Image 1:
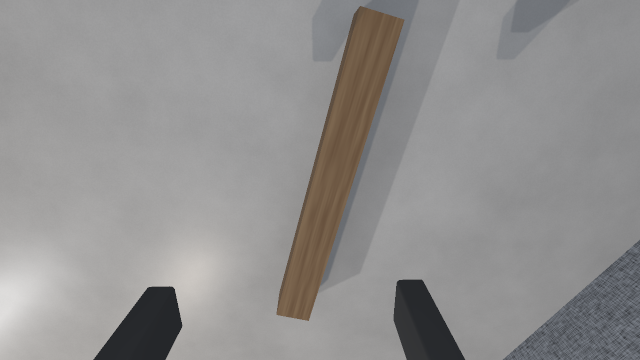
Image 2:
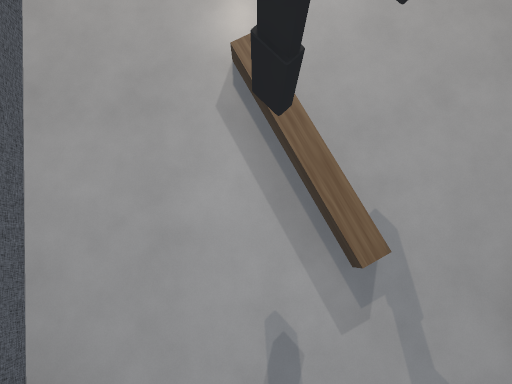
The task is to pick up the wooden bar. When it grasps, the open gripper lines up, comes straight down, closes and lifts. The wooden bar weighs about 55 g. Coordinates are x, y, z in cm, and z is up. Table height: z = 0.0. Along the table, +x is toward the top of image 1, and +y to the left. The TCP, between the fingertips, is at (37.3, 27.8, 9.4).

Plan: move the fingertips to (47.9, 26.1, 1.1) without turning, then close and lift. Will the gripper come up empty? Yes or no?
No

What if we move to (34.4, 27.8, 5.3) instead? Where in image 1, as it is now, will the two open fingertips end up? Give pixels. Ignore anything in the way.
(220, 294) and (369, 290)

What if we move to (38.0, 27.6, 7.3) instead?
(204, 254) and (389, 249)
